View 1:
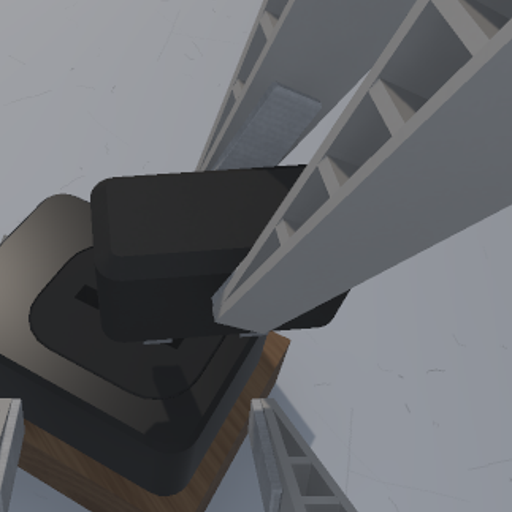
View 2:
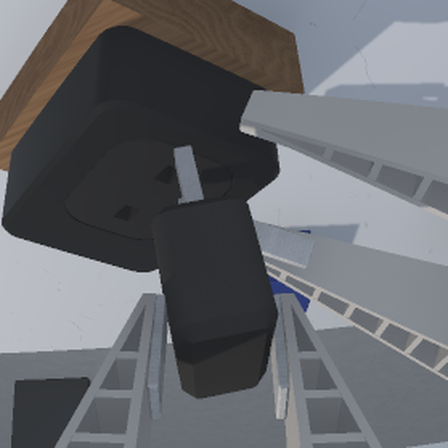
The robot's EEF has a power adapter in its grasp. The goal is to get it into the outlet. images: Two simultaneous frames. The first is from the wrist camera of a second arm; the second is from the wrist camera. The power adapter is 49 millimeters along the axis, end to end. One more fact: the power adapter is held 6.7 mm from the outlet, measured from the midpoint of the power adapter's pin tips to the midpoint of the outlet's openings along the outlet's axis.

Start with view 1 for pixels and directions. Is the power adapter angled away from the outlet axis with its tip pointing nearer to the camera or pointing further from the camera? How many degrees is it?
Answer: further, 10°

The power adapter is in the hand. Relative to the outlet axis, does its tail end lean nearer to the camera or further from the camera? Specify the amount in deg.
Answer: nearer, 10°

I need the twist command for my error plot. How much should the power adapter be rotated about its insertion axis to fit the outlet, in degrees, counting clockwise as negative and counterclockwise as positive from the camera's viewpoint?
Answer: -36°

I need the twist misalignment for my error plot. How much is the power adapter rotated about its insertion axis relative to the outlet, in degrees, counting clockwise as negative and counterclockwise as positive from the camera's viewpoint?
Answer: 36°

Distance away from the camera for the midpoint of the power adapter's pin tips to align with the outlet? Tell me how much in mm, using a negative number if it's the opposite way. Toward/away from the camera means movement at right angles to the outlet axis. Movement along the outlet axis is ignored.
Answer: 7.5

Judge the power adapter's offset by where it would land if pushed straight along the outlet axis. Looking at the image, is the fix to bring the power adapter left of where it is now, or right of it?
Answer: The fix is to bring it left.

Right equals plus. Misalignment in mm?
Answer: 18.0 mm

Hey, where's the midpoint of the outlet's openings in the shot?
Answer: (129, 315)

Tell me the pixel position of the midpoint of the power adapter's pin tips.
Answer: (204, 332)

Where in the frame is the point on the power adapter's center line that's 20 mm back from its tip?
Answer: (213, 291)

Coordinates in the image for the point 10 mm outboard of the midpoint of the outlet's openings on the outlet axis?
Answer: (129, 291)

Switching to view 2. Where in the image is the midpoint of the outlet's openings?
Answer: (146, 194)

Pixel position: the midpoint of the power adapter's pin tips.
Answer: (184, 179)

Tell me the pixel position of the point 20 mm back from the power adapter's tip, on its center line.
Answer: (200, 250)

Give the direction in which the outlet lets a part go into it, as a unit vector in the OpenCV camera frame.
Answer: [-0.05, -0.83, 0.56]

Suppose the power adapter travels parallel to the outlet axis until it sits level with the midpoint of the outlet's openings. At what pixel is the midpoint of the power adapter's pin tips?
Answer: (183, 157)

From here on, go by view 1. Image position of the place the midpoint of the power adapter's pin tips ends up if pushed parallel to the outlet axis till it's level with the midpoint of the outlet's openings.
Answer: (201, 348)

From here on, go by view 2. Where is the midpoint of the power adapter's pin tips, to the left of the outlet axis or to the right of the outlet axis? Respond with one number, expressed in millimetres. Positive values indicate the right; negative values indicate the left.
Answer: 9.7

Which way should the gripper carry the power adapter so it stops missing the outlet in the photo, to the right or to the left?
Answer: It should carry it to the left.

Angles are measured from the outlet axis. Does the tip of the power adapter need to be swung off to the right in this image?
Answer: Yes.
